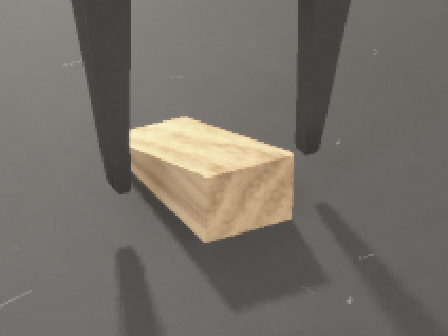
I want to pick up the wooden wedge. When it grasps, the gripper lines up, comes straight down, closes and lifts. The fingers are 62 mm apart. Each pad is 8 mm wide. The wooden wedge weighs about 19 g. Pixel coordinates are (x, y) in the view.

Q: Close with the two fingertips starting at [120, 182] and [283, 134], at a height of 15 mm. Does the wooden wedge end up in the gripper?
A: Yes
